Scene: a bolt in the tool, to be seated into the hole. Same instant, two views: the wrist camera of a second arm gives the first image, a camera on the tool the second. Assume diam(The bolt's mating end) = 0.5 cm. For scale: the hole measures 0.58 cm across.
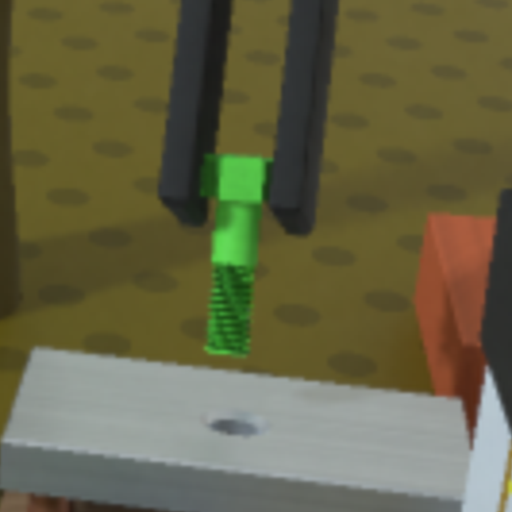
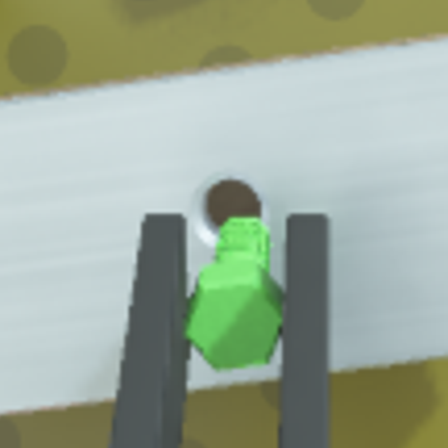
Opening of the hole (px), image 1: (235, 422)
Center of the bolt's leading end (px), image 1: (227, 352)
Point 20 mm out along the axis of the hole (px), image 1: (257, 247)
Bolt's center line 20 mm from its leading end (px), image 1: (242, 168)
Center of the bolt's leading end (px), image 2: (244, 241)
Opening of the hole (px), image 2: (230, 210)
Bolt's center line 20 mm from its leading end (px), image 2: (235, 320)
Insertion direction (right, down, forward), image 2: [0.06, -0.11, 0.99]
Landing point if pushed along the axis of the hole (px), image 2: (252, 233)
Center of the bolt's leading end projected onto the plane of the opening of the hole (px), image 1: (220, 412)
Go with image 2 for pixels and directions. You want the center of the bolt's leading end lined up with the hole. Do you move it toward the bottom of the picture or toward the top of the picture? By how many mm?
Up, 2 mm
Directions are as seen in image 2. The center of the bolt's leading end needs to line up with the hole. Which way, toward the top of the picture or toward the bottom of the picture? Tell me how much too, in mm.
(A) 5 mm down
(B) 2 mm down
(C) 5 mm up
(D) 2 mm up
D
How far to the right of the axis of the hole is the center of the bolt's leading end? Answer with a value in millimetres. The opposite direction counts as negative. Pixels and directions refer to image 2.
2
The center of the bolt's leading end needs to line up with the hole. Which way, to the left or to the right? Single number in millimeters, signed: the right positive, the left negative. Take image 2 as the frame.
-2
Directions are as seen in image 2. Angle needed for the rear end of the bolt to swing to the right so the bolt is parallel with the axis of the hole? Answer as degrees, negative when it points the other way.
-4
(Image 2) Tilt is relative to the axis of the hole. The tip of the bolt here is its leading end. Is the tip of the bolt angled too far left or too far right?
Too far left
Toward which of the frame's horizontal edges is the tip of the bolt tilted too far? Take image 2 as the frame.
Toward the top edge
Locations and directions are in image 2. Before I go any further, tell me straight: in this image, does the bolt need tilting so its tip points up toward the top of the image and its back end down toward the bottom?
No
